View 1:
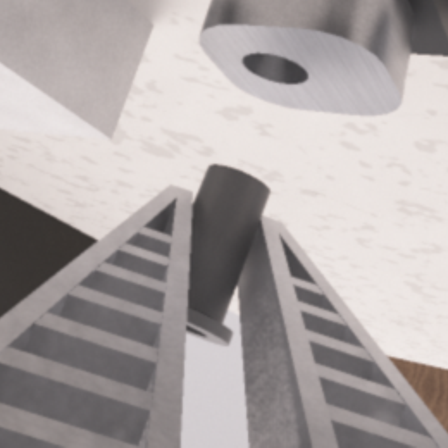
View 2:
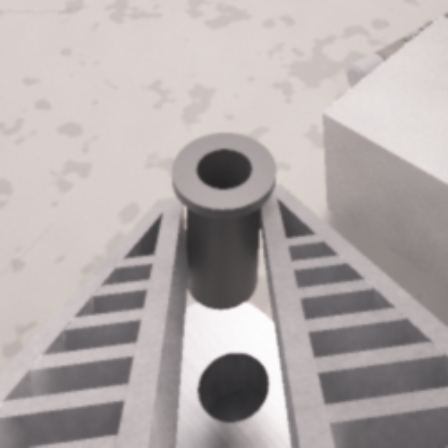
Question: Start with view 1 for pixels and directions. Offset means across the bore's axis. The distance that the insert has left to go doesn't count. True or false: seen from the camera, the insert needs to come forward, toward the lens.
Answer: True
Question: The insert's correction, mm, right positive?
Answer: 1.0 mm
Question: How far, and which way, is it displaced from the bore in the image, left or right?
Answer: 1.0 mm left
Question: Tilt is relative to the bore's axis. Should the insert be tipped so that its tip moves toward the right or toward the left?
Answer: Its tip should move toward the left.
